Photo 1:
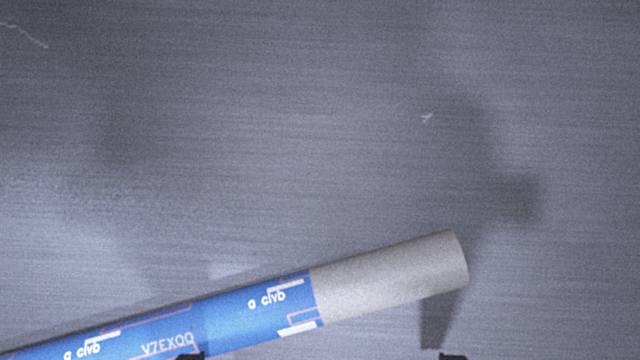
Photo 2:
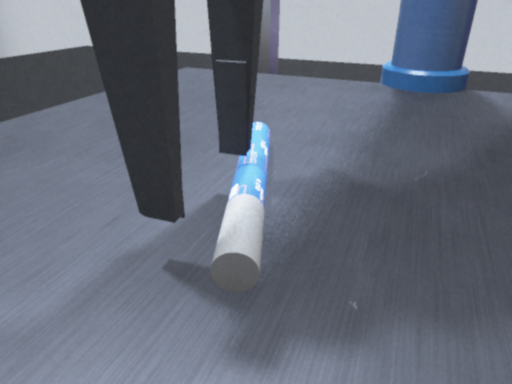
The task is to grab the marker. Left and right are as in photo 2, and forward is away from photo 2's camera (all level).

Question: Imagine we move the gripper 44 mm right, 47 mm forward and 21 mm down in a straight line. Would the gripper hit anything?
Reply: Yes.
